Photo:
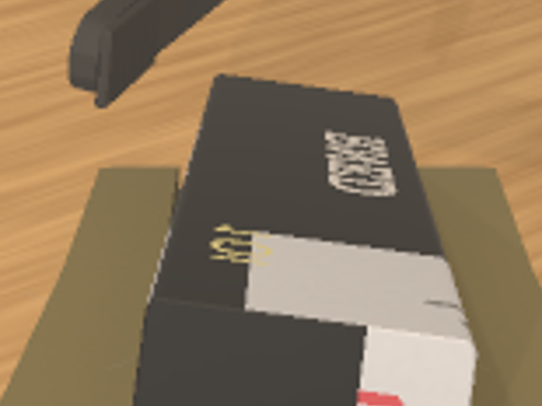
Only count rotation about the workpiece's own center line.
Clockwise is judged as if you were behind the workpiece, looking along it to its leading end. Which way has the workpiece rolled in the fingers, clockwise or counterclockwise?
clockwise
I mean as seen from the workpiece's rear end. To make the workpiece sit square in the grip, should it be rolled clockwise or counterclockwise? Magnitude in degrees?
counterclockwise, 7.8°
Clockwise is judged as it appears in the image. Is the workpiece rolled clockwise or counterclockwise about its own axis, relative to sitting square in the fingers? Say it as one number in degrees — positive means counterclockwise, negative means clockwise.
-7.8
